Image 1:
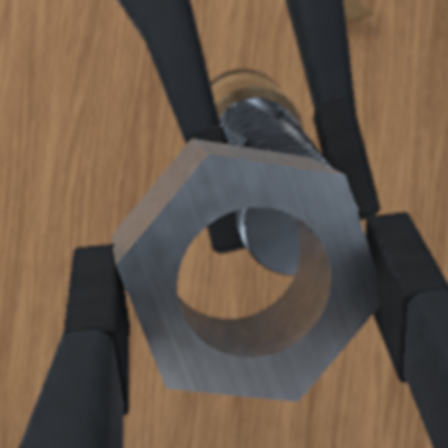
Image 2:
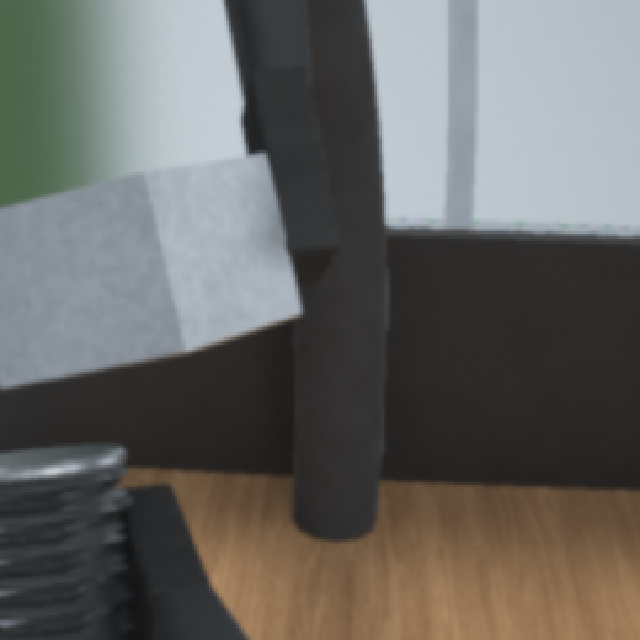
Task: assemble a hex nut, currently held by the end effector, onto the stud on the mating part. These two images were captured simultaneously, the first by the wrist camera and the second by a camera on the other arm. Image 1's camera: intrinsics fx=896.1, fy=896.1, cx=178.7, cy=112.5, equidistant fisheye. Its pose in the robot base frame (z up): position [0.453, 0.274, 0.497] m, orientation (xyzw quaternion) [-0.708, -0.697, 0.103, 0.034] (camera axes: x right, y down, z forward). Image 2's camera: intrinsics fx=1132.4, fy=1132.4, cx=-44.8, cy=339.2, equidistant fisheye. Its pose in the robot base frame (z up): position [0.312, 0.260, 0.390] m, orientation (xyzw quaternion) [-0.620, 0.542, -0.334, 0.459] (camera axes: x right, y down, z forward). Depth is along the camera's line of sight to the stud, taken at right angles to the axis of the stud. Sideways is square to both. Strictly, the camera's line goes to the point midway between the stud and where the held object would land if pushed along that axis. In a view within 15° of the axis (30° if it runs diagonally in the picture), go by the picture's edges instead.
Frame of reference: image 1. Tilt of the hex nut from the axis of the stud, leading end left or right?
Left

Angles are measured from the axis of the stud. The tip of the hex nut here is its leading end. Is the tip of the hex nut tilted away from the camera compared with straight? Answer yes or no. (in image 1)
yes
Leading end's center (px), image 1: (232, 253)
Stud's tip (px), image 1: (299, 222)
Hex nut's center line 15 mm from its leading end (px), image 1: (248, 275)
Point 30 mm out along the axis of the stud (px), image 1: (327, 275)
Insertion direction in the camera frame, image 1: [-0.02, -0.17, 0.99]
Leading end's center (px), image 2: (134, 349)
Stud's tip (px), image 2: (36, 456)
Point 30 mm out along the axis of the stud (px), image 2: (9, 225)
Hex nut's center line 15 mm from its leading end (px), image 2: (107, 235)
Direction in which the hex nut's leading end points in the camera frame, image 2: [0.23, 0.97, 0.04]
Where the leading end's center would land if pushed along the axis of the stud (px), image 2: (144, 443)
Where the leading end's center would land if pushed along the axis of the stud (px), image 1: (227, 233)
